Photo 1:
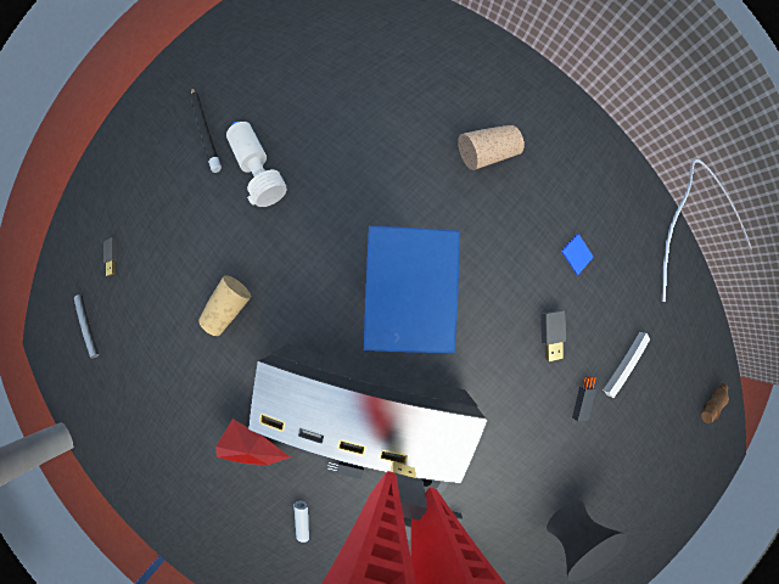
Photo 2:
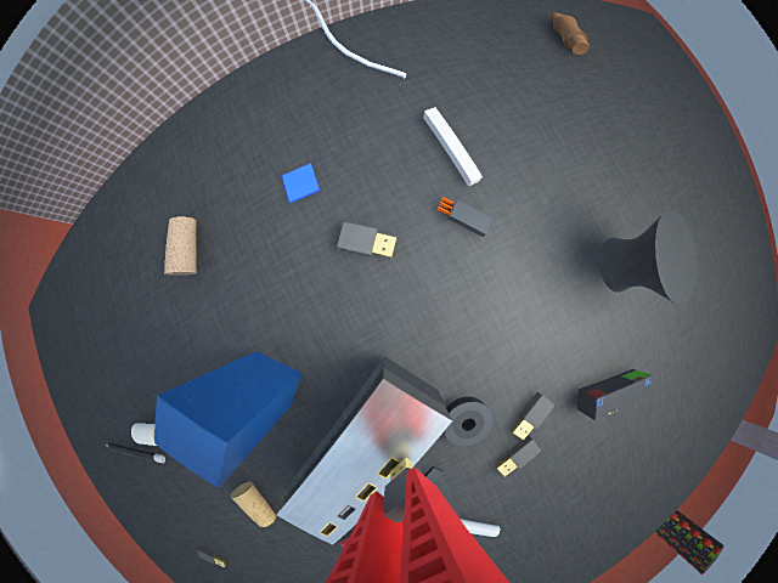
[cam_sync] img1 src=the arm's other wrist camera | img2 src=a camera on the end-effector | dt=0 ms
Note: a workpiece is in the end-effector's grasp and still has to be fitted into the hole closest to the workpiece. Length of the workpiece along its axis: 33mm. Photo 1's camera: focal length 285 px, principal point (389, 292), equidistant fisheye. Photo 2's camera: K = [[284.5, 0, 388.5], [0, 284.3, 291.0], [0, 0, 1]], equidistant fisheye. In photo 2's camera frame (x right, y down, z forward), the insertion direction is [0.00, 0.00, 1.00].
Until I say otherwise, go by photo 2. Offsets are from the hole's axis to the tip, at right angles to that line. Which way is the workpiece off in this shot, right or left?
It's off to the right.
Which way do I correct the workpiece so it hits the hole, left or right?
left
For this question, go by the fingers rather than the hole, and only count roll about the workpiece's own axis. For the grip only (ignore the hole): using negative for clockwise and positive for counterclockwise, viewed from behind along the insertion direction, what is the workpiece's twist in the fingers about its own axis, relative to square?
9°
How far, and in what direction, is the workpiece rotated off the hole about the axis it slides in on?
6 degrees clockwise
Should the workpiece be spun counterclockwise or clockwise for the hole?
Counterclockwise
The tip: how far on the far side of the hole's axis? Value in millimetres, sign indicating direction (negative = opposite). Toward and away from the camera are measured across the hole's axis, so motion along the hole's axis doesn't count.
-2.5
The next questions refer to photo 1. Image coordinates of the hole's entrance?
(393, 457)
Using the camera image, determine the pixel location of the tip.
(402, 467)
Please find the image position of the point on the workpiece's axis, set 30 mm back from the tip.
(405, 506)
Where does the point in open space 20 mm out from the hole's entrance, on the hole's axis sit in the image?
(393, 480)
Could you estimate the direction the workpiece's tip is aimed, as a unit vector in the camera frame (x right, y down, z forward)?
[0.00, 0.00, 1.00]
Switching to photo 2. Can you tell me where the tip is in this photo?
(401, 466)
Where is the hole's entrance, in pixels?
(388, 468)
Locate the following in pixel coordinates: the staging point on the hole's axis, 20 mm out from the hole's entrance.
(388, 492)
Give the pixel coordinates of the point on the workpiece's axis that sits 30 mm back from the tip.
(403, 505)
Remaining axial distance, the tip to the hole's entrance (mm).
2.6 mm
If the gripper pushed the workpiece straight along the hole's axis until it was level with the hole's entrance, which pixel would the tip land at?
(400, 464)
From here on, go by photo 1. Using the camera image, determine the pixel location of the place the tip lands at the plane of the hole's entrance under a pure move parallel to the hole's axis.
(402, 464)
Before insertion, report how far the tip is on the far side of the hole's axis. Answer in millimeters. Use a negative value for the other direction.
+5.0
